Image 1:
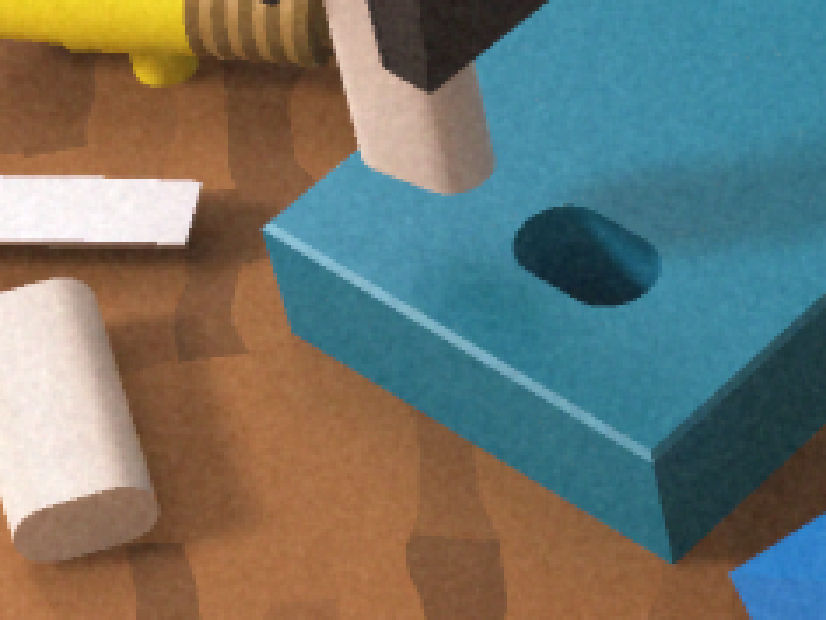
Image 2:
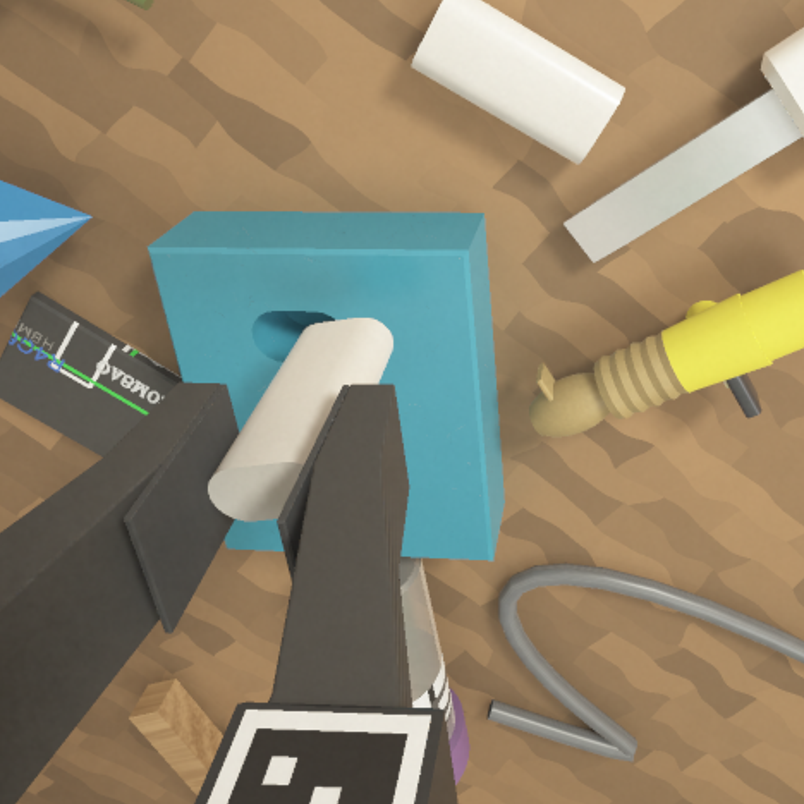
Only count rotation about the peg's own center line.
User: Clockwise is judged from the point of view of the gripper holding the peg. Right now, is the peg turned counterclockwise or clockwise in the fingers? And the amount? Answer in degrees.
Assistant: 9° counterclockwise

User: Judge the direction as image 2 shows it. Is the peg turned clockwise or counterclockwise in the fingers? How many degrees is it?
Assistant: 9° counterclockwise

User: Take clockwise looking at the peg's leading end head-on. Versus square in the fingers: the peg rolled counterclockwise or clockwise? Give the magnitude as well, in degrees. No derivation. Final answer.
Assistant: 9° clockwise

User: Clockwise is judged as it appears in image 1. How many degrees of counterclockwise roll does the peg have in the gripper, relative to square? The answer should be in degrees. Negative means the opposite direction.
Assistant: 9
